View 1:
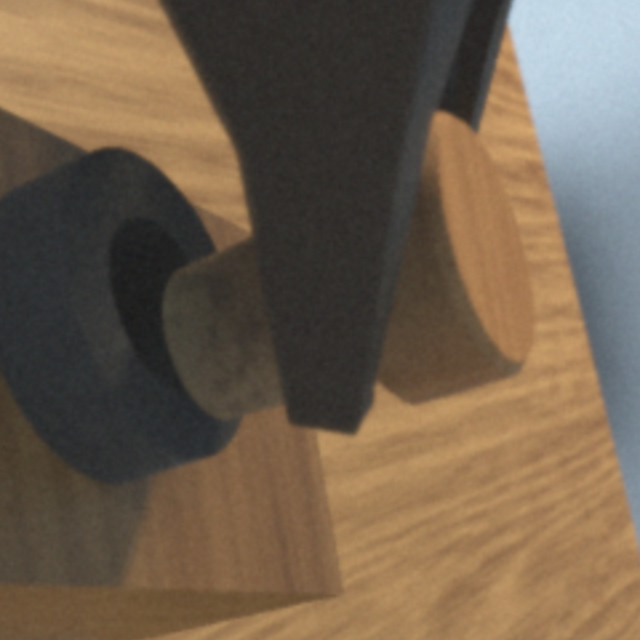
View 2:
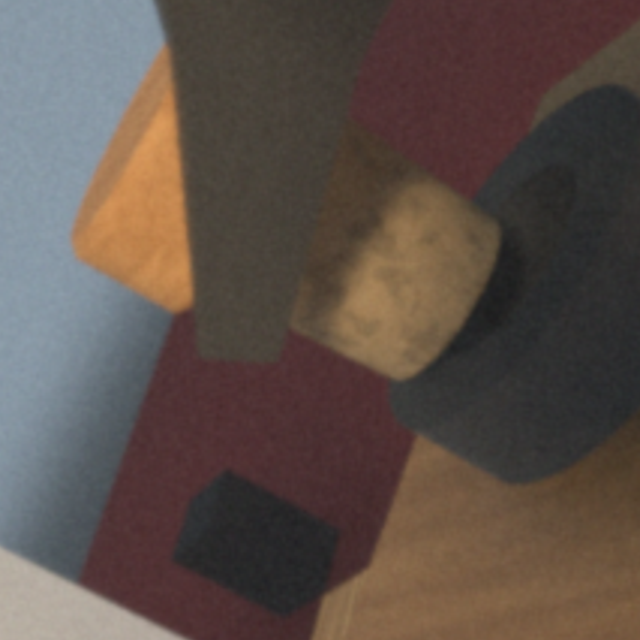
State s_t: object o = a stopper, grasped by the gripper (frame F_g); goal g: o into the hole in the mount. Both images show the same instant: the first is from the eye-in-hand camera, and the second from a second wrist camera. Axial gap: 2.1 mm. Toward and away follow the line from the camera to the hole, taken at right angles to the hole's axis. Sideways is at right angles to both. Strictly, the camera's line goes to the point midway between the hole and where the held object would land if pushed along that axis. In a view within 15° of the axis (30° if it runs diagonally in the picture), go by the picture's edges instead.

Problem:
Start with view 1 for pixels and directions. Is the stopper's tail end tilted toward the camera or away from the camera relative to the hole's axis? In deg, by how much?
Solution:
0°
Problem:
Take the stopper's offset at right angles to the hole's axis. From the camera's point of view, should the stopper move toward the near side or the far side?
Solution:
Toward the near side.
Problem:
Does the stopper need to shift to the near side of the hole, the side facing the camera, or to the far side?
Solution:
near
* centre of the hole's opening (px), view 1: (163, 304)
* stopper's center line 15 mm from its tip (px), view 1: (348, 293)
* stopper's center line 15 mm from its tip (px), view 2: (282, 205)
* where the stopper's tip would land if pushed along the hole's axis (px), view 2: (462, 311)
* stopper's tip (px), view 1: (207, 344)
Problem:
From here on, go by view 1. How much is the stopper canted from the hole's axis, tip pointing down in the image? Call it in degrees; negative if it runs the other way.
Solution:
0
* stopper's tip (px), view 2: (440, 298)
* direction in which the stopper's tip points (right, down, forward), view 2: [0.88, 0.44, 0.21]
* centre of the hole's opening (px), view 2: (502, 259)
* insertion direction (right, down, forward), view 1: [-0.83, 0.18, 0.52]
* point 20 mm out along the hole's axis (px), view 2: (287, 130)
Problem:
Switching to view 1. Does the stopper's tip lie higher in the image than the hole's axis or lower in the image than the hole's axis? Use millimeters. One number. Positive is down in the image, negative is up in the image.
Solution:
4.8
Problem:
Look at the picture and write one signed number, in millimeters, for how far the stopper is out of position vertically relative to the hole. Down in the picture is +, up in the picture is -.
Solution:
+4.8 mm
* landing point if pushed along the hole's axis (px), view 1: (189, 351)
